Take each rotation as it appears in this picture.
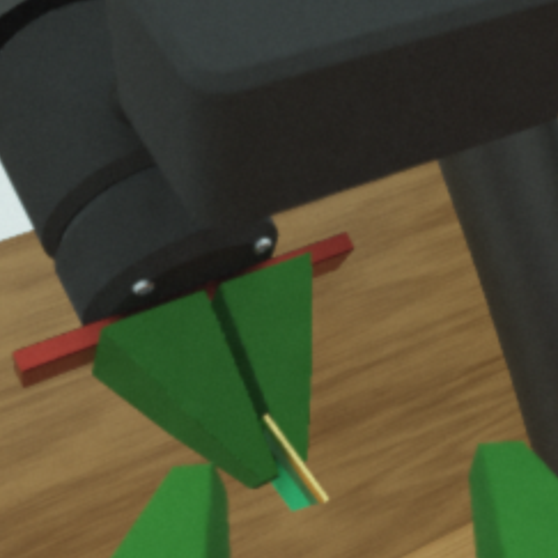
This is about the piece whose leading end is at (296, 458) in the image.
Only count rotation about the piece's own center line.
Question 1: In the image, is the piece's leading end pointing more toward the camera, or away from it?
toward

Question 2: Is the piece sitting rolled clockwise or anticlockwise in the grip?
anticlockwise

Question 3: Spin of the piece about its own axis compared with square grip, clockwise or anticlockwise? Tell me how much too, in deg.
anticlockwise, 11 degrees
